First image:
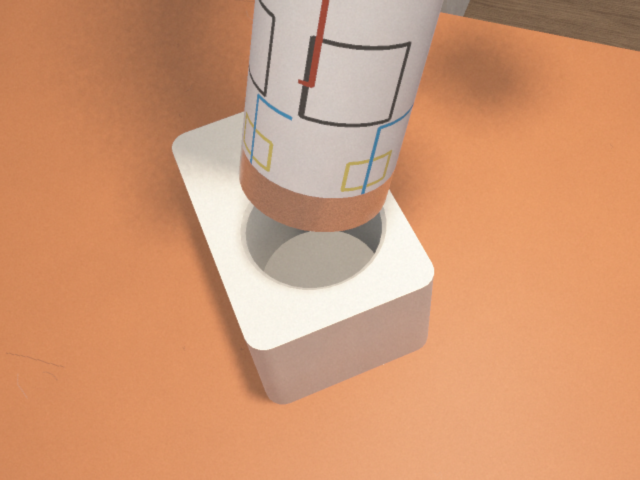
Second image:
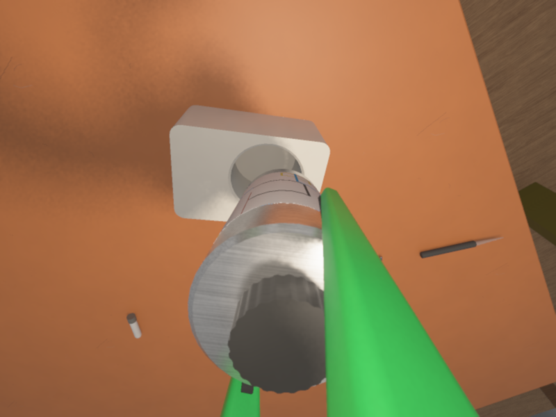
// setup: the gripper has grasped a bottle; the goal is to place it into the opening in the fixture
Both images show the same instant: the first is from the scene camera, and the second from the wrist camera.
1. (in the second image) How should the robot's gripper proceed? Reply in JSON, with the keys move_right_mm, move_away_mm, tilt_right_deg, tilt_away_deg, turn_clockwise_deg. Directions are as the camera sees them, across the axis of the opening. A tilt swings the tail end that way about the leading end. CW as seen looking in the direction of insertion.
{"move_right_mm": -9.1, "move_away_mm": -1.9, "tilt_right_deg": 3, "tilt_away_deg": 18, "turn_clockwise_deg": 0}
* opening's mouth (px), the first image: (313, 225)
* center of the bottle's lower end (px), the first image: (312, 183)
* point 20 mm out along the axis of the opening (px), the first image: (308, 199)
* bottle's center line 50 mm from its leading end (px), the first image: (334, 72)
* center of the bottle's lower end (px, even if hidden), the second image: (281, 208)
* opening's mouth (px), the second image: (266, 180)
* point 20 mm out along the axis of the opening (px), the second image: (267, 192)
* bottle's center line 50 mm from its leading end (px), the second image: (282, 232)
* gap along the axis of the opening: 42.5 mm
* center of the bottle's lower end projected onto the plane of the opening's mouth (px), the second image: (277, 181)
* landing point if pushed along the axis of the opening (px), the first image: (321, 241)
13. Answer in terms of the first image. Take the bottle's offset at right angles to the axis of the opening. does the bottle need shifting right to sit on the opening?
no
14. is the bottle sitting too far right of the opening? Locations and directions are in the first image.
yes
